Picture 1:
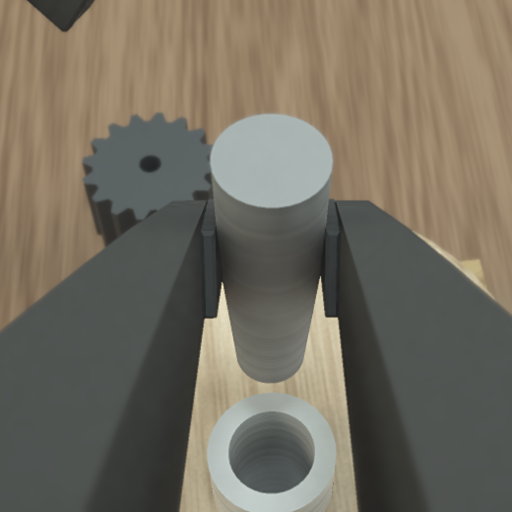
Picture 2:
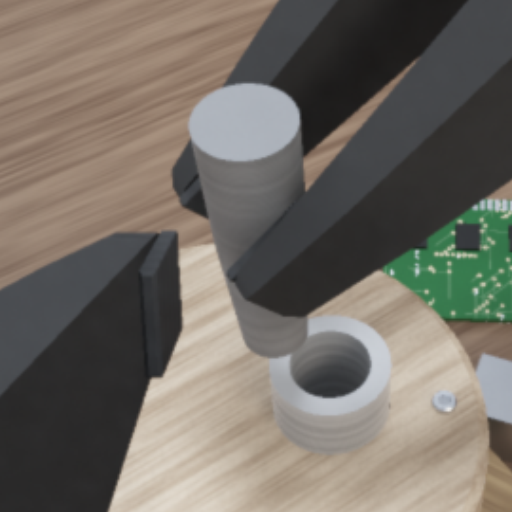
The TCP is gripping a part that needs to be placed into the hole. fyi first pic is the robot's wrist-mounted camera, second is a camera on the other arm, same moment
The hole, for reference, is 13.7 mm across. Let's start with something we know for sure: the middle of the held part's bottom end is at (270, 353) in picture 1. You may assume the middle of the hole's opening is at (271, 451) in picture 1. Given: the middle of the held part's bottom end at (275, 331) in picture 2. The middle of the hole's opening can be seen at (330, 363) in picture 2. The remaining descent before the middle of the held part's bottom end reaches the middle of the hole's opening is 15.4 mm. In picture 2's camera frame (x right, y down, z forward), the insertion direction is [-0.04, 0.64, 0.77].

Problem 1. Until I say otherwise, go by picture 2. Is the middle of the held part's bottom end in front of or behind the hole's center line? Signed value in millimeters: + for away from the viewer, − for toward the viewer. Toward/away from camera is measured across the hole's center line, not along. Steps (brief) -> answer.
Picture 2: tip at (275, 331), hole at (330, 363)
Picture 1: tip at (270, 353), hole at (271, 451)
Let g be the gap along the axis, d the offset away from picture 2's camera, and s the offset to the right in picture 2
s ≈ -8.4 mm
In picture 2 it looks 5.4 mm out along the axis: 0.57 g + 0.82 d + 0.03 s = 5.4
In picture 1 it looks 14.4 mm out along the axis: 0.38 g - 0.41 d - 0.83 s = 14.4
Solving: g = 15.4 mm, d = -3.8 mm
Answer: -3.8
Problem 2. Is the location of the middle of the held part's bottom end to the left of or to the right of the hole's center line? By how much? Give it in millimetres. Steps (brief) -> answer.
Tip at (275, 331), hole at (330, 363)
Gap along the axis ≈ 15.4 mm
Pushed straight in, it lands at (280, 387)
Its miss has a component of 51.1 px to the left
Scale that way ≈ 6.09 px/mm
Offset = 51.1 / 6.09 = 8.4 mm
Answer: 8.4 mm left
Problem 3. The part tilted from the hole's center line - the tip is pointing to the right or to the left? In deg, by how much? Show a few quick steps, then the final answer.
Tip at (275, 331)
30 mm back along its center line: (256, 200)
If it were straight, that would be at (263, 199)
The difference has a component of 7.6 px to the left
At about 7.42 px/mm, that's 7.6 / 7.42 = 1.0 mm
Its upper end leans asin(1.0 / 30) = 2° that way, so its tip points to the right
Answer: 2 degrees right
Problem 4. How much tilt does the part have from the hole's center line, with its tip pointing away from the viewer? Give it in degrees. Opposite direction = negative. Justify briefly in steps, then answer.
Tip at (275, 331)
30 mm back along its center line: (256, 200)
If it were straight, that would be at (263, 199)
The difference has a component of 0.2 px toward the viewer
At about 5.42 px/mm, that's 0.2 / 5.42 = 0.0 mm
Its upper end leans asin(0.0 / 30) = 0° that way
Answer: 0
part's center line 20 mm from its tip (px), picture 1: (270, 279)
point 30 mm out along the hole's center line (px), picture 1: (269, 364)
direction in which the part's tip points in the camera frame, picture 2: [0.00, 0.63, 0.77]
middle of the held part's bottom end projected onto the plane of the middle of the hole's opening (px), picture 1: (271, 397)
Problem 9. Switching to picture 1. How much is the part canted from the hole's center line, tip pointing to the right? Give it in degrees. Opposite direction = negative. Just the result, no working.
-1
